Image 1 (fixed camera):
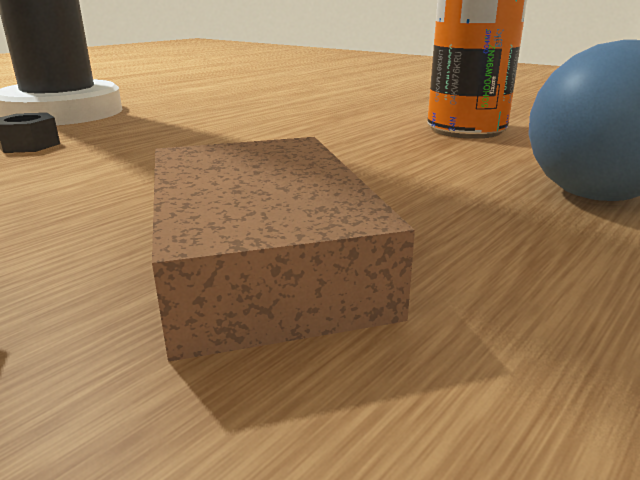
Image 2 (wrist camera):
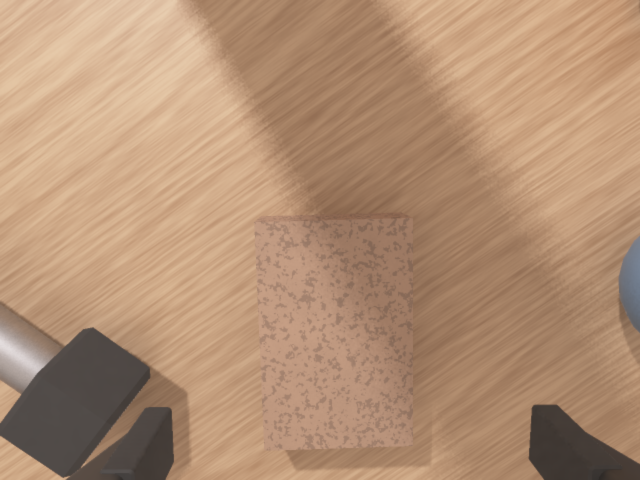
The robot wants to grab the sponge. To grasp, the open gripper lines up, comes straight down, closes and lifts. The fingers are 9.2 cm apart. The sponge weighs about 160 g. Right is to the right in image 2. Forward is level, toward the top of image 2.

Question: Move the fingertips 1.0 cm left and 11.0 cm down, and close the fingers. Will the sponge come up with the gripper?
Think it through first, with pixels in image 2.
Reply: Open fingertips: (217, 312) and (409, 311)
Their height above the table: 0.6 cm
Way in: clear.
The fingers overlap it by 2.3 cm from their tips.
Width at the pads: 6.6 cm
Once gripped, the pads press on it head-on.
Weight: about 160 g
Center of mass: (334, 327), 0.6 cm horizontally from the middle of where it's gripped
The pads can hold that.
Answer: Yes.

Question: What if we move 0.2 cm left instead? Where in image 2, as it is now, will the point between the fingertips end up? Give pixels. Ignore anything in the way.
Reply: (344, 433)

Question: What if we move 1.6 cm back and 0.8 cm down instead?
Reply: (349, 473)

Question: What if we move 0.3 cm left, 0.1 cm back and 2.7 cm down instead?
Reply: (335, 390)

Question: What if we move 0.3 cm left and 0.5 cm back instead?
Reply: (338, 450)

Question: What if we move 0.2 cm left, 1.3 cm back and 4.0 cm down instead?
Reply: (336, 408)

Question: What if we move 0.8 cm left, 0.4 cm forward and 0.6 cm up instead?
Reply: (323, 430)

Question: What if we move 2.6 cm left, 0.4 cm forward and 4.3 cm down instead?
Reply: (267, 358)
